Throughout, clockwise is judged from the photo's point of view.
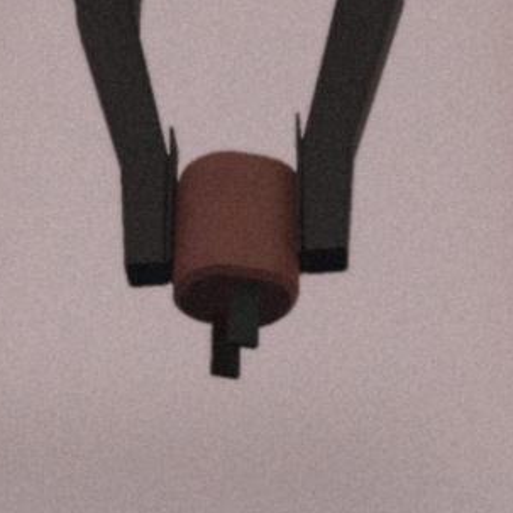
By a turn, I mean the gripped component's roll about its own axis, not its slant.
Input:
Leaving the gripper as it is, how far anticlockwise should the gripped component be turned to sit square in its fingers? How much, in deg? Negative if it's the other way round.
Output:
22.8

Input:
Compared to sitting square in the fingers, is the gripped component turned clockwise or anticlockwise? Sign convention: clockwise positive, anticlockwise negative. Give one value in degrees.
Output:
22.8
